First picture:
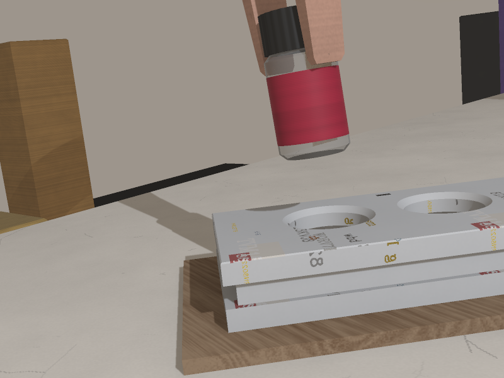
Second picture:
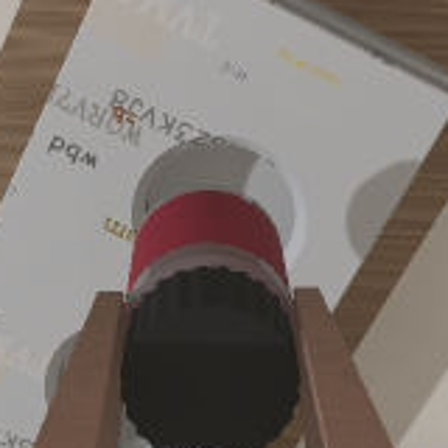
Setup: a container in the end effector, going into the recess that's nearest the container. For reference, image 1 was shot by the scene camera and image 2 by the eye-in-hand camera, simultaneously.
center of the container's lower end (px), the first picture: (315, 154)
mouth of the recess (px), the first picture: (328, 216)
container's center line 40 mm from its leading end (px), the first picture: (294, 24)
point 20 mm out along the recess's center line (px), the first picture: (323, 155)
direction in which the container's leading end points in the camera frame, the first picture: [0.17, 0.97, 0.14]
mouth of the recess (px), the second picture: (219, 219)
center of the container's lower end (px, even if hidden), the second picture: (207, 250)
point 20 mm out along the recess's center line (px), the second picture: (209, 267)
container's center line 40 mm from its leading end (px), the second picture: (210, 371)
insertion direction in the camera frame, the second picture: [0.05, -0.39, 0.92]
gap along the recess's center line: 20.7 mm
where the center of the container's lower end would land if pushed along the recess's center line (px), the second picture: (217, 202)
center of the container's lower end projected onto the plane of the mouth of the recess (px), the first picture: (321, 218)

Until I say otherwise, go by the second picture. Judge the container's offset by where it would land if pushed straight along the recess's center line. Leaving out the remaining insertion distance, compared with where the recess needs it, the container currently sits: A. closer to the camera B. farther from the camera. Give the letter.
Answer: A

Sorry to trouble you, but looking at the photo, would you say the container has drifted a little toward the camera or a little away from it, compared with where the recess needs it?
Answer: toward

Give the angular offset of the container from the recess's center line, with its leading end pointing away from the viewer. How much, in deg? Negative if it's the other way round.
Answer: 3

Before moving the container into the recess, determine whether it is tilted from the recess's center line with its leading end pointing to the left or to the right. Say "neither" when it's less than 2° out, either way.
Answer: left

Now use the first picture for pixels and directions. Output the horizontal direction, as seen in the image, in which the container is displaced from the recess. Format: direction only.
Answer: left

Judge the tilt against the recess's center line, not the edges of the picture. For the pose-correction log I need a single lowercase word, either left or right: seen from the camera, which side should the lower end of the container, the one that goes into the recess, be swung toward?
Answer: left

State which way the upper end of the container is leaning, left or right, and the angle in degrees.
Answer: Left, 4 degrees
